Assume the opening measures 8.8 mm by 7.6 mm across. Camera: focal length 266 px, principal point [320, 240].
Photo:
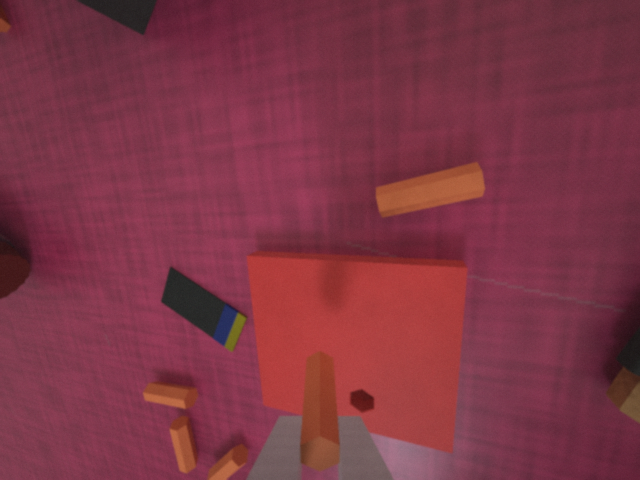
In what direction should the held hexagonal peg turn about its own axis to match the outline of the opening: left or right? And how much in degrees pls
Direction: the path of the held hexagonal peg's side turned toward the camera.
left, 3°

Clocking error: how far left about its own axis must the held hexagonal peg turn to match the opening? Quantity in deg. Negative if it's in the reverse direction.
3

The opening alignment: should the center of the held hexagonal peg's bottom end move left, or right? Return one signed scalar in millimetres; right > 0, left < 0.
14.8

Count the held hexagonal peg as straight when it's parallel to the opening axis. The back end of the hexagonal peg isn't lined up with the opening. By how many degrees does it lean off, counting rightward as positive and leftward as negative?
+18°

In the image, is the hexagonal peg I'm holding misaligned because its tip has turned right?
No

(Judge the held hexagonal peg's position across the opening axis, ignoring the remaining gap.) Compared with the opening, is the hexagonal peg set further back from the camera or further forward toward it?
Further forward

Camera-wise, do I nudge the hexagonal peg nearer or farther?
farther

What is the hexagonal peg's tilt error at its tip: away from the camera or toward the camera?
The tip is off by 5° away from the camera.

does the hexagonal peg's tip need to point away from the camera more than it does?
no

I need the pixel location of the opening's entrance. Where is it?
[361, 401]

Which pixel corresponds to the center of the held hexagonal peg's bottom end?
[319, 364]

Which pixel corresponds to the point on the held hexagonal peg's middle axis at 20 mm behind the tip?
[319, 432]

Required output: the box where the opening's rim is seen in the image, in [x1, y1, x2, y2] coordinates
[350, 389, 373, 411]

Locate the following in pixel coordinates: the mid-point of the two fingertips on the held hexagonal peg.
[320, 430]

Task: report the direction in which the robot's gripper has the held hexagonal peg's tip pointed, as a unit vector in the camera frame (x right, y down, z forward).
[0.00, -0.23, 0.97]

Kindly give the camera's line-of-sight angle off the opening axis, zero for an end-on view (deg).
45°

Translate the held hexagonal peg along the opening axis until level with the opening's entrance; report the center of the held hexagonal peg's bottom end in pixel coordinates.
[332, 338]

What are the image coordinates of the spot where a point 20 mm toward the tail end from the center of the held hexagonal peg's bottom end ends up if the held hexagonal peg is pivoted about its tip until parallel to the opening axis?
[289, 427]

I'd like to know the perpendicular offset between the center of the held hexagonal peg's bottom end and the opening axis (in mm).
23.2 mm
